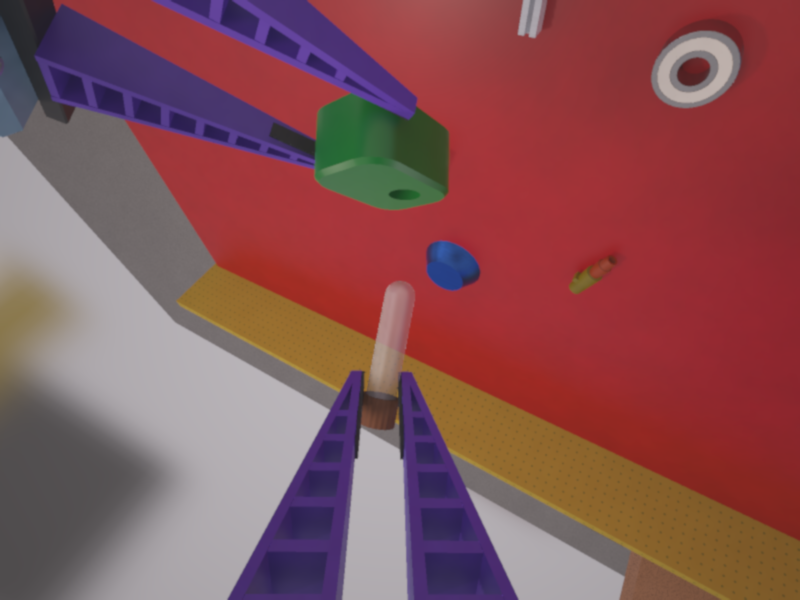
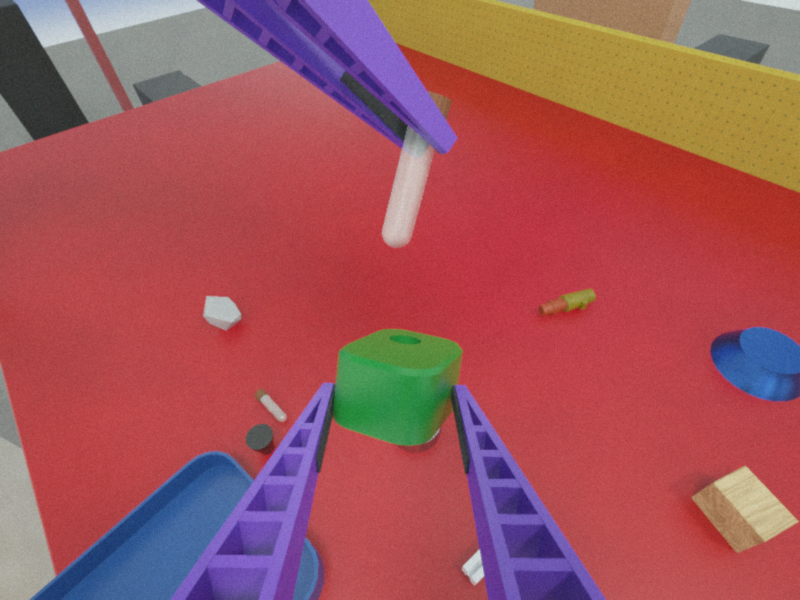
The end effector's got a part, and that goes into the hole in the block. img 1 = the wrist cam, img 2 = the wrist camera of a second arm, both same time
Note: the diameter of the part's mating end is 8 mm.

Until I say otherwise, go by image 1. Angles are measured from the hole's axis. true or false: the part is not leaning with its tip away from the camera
true
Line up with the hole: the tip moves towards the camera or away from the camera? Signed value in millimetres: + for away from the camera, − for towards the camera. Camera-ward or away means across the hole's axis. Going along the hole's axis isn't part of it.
7
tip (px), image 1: (402, 281)
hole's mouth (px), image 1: (404, 194)
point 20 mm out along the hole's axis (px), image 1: (402, 262)
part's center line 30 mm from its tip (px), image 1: (381, 391)
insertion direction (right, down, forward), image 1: [0.03, -1.00, 0.09]
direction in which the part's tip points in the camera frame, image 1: [0.19, -0.98, 0.02]
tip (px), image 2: (393, 246)
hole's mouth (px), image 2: (405, 339)
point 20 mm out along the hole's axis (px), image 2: (413, 271)
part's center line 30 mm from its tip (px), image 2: (422, 132)
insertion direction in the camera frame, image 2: [-0.12, 0.98, 0.17]
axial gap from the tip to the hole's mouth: 26 mm
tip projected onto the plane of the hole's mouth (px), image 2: (382, 340)
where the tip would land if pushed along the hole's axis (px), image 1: (405, 186)
